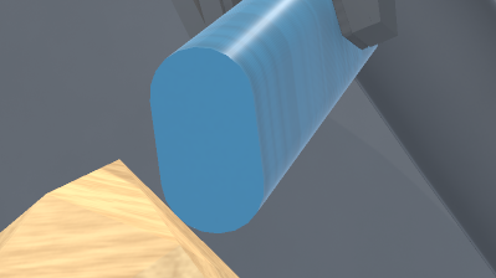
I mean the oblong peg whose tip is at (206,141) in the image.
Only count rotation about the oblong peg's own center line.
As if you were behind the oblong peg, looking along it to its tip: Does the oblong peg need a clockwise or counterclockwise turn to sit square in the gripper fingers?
Clockwise
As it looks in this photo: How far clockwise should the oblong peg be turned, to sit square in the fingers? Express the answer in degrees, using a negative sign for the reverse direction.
-19
